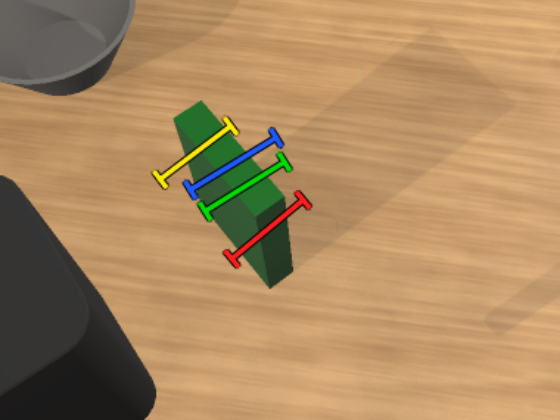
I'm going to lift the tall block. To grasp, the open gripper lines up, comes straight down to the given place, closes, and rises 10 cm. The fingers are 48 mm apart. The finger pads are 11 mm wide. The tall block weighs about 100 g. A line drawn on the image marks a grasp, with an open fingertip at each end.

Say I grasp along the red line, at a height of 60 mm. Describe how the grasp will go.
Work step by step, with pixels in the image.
Open fingertips: [231, 258] and [303, 200]
Way in: clear.
The fingers overlap it by 38 mm from their tips.
Width at the pads: 17 mm
Once gripped, the pads press on it head-on.
Weight: about 100 g
Center of mass: [237, 200], 28 mm horizontally from the middle of where it's gripped
The pads can hold that.
Answer: It's held firmly, and lifts cleanly.
